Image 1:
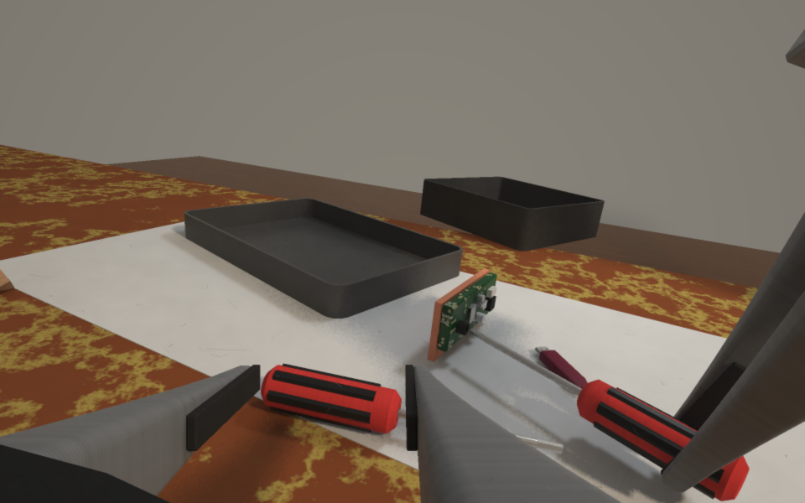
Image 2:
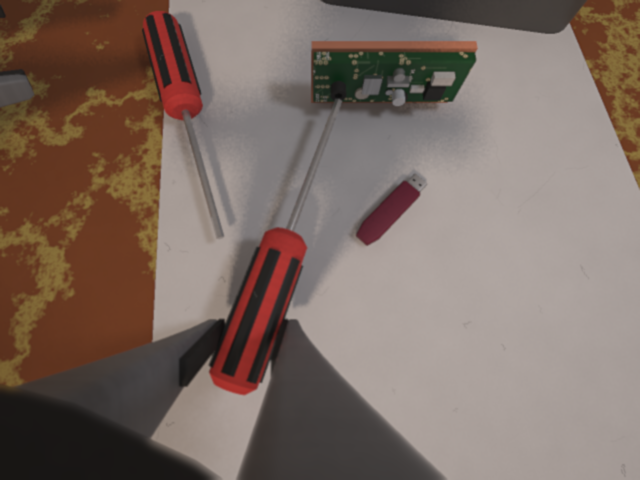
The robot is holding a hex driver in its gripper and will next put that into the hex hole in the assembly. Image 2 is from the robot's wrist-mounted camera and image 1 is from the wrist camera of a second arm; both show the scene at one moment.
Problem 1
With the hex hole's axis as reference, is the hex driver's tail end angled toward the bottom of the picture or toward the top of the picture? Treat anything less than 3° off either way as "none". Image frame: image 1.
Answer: down
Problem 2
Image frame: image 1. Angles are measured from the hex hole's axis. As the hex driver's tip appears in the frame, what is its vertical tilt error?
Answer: Tip tilted up
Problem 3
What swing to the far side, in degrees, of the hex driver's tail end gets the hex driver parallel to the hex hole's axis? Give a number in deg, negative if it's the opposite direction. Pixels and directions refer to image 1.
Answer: 16.8
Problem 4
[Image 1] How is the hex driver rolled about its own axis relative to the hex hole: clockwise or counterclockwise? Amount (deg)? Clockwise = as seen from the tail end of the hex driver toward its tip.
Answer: Unclear from this view: probably between 24.0° clockwise and 13.0° counterclockwise. I'd look again from closer, or from another side.
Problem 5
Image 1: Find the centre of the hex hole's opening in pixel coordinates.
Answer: (466, 329)
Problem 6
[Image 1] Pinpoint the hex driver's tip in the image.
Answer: (471, 330)
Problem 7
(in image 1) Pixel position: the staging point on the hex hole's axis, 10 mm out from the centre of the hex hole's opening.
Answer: (483, 335)
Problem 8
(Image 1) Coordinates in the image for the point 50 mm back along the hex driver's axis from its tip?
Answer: (550, 375)
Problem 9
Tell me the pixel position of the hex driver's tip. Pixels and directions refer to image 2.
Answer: (338, 101)
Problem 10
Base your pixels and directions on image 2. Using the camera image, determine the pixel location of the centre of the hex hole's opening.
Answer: (338, 96)
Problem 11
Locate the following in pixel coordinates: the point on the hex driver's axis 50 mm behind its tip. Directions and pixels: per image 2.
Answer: (302, 196)
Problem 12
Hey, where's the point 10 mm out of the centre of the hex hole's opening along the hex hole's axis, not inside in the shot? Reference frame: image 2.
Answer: (339, 114)
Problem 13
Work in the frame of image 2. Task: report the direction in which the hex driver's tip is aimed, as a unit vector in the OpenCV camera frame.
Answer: [0.32, -0.90, 0.30]
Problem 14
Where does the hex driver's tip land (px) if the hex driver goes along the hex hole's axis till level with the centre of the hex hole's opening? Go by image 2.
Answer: (338, 96)
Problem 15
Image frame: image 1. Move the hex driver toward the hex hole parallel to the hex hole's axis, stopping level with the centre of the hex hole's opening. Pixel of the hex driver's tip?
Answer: (466, 329)
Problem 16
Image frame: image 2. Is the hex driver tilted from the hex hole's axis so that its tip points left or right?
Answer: right
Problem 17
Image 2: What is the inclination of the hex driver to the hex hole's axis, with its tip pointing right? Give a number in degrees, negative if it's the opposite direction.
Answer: 18.8
